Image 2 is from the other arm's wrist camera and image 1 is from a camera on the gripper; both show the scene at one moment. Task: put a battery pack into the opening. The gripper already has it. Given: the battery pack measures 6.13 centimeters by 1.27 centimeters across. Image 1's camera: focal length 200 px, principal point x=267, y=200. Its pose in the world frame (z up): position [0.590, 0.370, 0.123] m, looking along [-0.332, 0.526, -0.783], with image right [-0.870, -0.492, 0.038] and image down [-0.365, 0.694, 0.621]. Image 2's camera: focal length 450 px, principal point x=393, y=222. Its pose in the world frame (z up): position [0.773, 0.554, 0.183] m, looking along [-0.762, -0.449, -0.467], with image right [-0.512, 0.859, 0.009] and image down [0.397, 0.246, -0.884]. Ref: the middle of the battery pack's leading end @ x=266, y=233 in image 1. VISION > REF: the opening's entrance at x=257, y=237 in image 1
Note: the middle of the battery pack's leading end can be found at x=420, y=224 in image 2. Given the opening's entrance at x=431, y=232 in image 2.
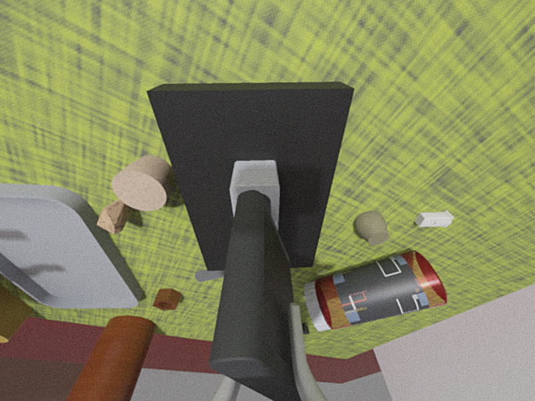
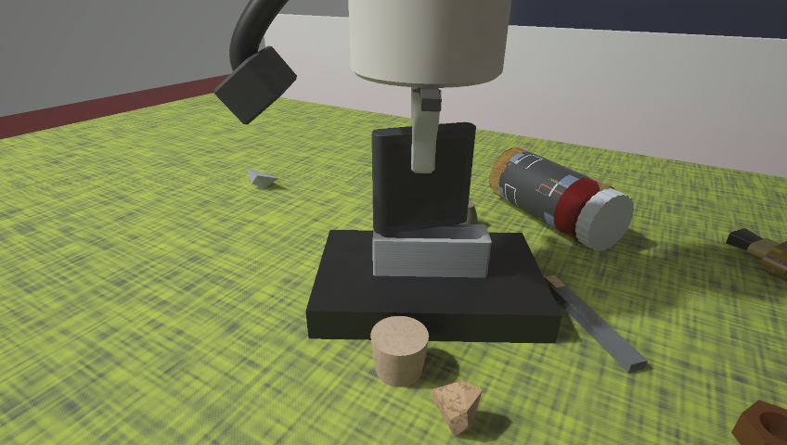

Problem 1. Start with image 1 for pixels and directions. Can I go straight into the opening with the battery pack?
Not yet. Twist the battery pack 17° clockwise, as seen from its tail end. Shift the battery pack 5.3 mm left and 6.3 mm away from the camera. Then push it straight in.
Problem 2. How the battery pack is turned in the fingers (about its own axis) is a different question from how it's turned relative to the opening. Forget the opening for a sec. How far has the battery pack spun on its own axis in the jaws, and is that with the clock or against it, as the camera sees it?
17 degrees against the clock
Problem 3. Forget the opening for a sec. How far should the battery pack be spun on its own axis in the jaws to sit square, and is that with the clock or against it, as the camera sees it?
17 degrees with the clock
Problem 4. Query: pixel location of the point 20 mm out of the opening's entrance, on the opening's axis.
x=257, y=268
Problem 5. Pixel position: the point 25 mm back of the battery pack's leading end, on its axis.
x=267, y=275
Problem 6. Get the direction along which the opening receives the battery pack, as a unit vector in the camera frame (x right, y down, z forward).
[-0.04, -0.62, 0.78]
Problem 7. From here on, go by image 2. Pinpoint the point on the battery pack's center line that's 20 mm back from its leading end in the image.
x=422, y=195
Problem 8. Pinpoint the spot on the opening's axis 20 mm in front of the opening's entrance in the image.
x=432, y=203
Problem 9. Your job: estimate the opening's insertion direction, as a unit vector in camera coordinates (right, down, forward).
[-0.01, 0.88, 0.47]
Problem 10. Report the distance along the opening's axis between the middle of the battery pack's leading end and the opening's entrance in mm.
2.8 mm
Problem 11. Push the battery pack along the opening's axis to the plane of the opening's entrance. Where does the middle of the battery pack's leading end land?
x=420, y=228
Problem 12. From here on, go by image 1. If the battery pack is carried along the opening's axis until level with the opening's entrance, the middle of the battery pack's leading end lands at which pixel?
x=266, y=229
